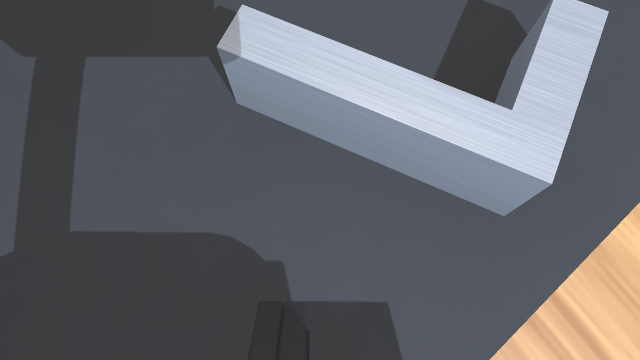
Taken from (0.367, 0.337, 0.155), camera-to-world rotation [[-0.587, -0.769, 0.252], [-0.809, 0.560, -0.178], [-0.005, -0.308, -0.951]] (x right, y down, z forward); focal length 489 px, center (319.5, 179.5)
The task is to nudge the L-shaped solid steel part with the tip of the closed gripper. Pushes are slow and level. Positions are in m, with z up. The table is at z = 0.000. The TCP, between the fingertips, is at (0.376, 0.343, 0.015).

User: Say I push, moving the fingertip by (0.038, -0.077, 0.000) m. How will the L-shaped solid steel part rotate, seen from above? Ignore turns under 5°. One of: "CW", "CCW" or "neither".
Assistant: CW
